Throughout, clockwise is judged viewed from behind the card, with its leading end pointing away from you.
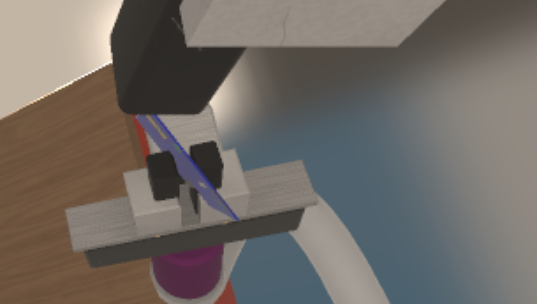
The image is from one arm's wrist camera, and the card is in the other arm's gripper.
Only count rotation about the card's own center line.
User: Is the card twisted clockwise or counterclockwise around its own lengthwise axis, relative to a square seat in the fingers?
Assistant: Clockwise
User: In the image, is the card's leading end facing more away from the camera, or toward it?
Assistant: Toward
